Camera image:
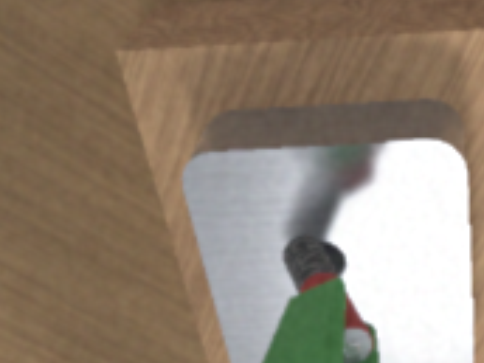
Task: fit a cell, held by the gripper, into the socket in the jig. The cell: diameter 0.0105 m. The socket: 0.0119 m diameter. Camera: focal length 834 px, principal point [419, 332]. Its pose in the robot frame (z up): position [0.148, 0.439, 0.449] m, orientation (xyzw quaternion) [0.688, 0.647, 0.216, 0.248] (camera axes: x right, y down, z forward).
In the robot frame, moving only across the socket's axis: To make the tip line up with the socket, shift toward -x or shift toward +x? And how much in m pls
+x, 0.0053 m

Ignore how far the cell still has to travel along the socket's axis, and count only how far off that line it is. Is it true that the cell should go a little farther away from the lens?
Yes

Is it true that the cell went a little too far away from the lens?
No

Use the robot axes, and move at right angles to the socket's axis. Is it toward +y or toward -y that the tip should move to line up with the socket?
+y

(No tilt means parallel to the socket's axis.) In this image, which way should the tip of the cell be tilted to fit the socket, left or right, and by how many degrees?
Right, 19 degrees

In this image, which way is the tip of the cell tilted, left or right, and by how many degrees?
Left, 19 degrees

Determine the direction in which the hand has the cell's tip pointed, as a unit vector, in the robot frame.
[0.05, -0.37, -0.93]

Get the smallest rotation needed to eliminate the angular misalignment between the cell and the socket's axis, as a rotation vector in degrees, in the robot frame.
[21, 3, 0]

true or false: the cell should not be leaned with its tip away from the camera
true

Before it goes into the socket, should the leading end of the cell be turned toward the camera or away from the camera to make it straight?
toward

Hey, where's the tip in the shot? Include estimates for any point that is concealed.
[302, 253]

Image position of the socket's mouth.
[322, 262]

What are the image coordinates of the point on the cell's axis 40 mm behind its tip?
[345, 337]

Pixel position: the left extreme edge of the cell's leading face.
[283, 251]

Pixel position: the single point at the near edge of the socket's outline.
[327, 243]

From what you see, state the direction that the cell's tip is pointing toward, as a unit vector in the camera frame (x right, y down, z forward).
[-0.34, -0.53, 0.78]

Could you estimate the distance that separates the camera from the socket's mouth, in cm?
21.9 cm

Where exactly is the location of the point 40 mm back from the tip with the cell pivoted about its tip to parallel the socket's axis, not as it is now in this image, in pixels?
[277, 355]

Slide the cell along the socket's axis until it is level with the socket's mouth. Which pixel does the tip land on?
[304, 245]
